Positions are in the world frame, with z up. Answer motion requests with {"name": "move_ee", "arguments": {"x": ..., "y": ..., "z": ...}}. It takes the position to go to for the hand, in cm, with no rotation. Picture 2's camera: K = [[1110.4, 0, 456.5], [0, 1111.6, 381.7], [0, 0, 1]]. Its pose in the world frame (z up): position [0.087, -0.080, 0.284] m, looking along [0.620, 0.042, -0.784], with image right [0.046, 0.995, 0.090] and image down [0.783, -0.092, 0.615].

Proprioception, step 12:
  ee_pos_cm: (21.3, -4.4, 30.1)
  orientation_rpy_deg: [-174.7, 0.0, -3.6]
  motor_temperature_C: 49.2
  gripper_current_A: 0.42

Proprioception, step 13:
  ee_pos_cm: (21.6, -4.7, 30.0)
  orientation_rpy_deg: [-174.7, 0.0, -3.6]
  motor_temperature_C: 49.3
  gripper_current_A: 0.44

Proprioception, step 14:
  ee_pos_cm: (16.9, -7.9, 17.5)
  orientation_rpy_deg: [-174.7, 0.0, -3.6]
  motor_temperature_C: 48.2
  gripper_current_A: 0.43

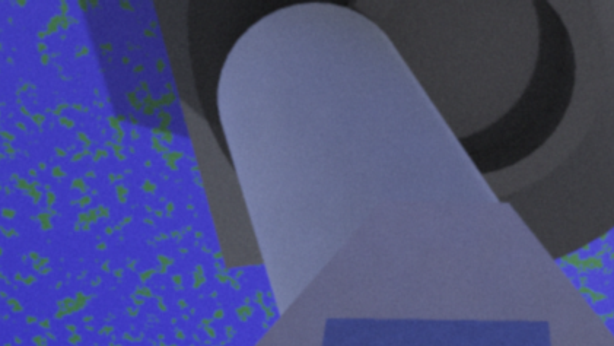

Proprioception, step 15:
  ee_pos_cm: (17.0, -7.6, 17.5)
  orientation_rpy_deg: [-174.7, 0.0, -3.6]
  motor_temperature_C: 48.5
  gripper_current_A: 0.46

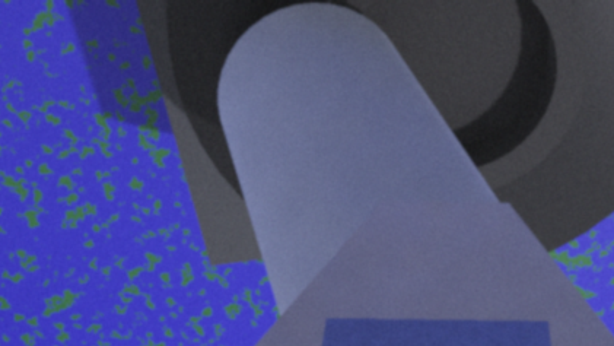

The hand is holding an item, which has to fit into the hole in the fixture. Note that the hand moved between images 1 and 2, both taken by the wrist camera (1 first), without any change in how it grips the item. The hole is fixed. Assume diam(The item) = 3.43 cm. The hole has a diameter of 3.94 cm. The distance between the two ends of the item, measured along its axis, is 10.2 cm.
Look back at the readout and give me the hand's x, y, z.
(17.0, -7.6, 17.5)

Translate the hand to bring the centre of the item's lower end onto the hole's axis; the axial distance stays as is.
{"name": "move_ee", "arguments": {"x": 17.0, "y": -5.1, "z": 17.5}}
